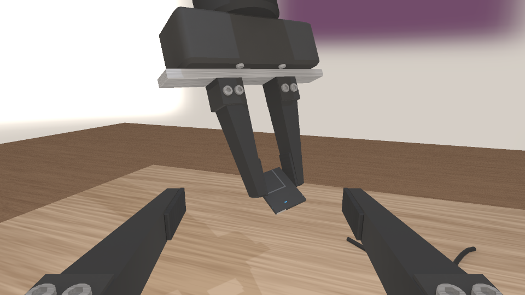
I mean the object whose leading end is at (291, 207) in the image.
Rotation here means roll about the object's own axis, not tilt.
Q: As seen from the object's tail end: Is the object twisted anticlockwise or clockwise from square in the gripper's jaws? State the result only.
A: clockwise

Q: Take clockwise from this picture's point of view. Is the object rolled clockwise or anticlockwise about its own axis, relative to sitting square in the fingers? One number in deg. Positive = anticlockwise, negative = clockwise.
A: +10

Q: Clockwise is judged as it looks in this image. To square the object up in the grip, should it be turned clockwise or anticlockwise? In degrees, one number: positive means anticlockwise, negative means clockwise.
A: -10
